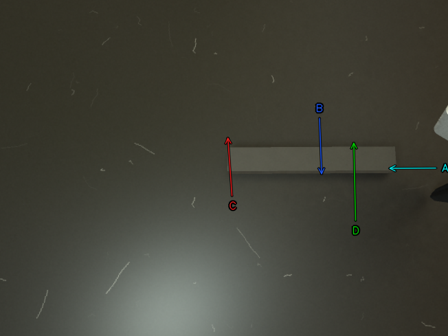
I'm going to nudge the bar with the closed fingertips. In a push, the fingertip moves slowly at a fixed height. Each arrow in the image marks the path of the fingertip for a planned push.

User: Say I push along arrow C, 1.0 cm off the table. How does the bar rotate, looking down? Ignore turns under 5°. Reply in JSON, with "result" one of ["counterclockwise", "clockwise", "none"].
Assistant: {"result": "clockwise"}
